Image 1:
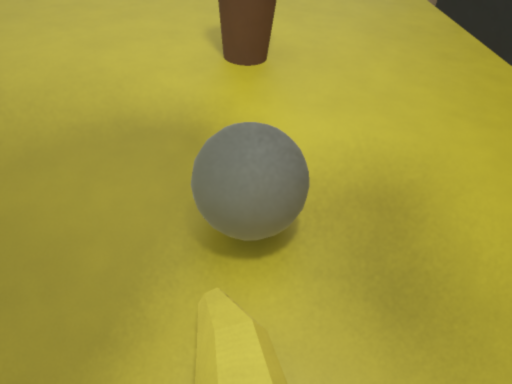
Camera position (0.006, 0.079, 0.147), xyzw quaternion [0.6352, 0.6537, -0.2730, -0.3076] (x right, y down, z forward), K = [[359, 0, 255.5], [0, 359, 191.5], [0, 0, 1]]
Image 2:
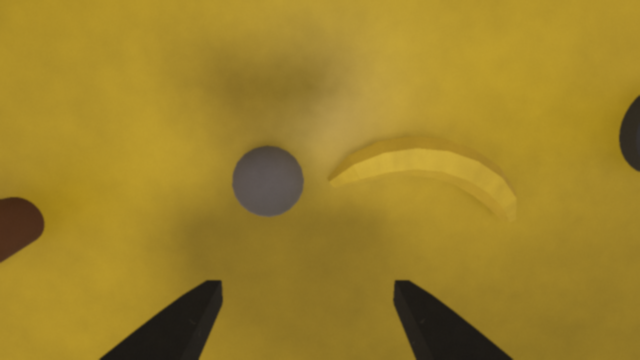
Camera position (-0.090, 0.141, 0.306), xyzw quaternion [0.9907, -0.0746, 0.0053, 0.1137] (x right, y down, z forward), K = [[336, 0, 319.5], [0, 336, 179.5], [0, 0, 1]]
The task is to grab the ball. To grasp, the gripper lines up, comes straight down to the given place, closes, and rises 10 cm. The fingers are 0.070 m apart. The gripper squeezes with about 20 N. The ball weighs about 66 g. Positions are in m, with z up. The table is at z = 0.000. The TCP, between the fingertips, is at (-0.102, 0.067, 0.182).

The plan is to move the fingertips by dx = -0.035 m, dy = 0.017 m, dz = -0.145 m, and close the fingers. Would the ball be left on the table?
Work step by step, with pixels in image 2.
Open fingertips: (221, 181) and (306, 182)
Their height above the table: 0.037 m
Way in: clear.
The fingers overlap it by 0.023 m from their tips.
Width at the pads: 0.056 m
Once gripped, the pads press on it about 10° from head-on.
Weight: about 66 g
Center of mass: (268, 181), 0.001 m horizontally from the middle of where it's gripped
The pads can hold that.
Answer: No.
